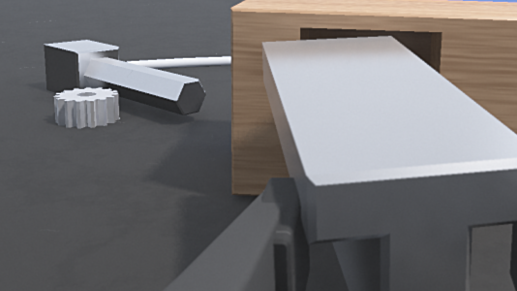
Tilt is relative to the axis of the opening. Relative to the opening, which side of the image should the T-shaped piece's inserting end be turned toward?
Right
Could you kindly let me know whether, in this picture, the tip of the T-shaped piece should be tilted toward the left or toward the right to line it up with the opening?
The tip should be tilted toward the right.
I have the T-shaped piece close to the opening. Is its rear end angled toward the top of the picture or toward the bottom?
Bottom
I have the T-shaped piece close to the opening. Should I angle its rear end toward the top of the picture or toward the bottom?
Top
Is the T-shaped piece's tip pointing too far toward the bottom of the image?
No
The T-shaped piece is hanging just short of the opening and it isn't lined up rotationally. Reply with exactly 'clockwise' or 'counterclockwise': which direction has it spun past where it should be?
counterclockwise
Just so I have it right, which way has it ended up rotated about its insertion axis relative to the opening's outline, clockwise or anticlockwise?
Anticlockwise
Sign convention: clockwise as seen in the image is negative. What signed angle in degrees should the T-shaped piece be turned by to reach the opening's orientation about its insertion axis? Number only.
-2
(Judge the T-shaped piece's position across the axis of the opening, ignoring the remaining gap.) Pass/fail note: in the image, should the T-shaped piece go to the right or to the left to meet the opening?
To the right
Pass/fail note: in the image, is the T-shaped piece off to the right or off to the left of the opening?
Off to the left
